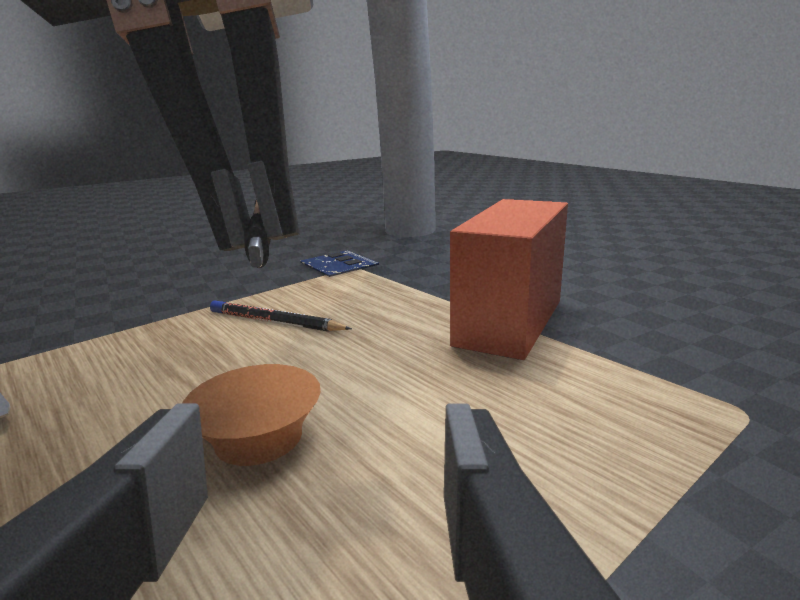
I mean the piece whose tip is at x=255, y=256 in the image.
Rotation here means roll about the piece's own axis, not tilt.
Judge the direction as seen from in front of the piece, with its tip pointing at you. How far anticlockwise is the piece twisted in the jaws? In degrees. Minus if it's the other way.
-9
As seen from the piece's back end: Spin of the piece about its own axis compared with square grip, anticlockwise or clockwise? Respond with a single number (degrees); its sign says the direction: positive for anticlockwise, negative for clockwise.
9
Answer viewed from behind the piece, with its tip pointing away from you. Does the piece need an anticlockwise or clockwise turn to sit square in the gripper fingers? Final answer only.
Clockwise
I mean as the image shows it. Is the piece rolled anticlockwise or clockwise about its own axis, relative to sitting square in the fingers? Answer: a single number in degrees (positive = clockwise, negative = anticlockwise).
9
